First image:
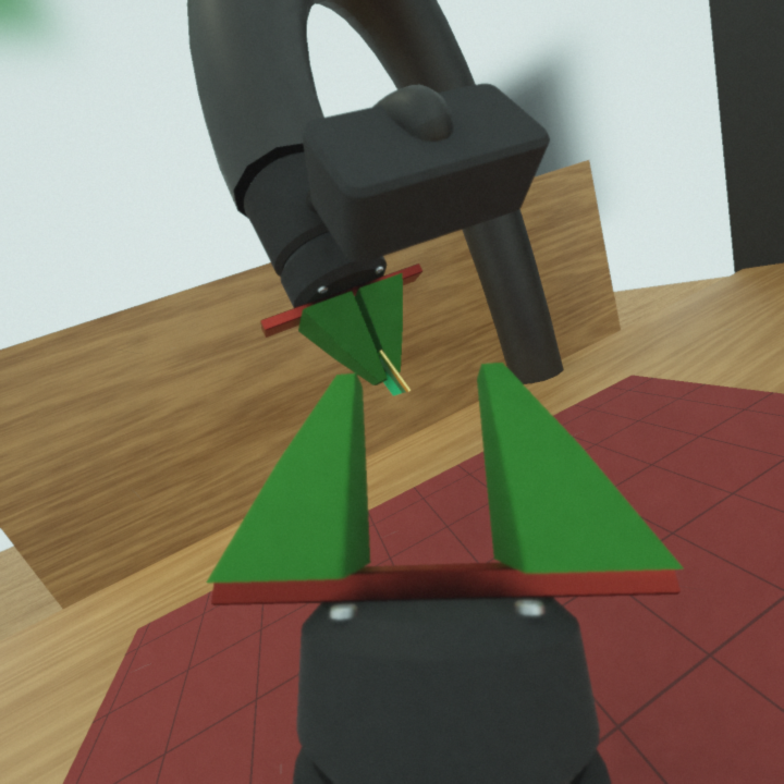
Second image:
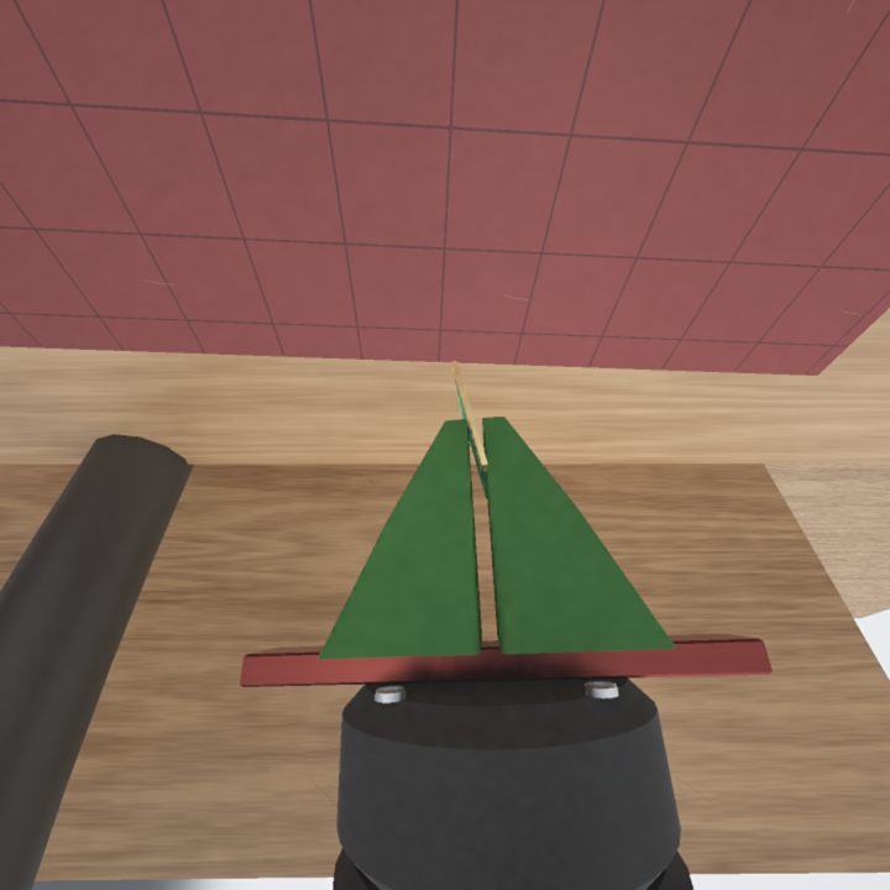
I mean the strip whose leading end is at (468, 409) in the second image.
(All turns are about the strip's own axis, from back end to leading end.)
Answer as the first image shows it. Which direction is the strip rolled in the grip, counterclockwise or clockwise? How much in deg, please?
Counterclockwise, 11°

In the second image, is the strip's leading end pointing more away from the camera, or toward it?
Toward
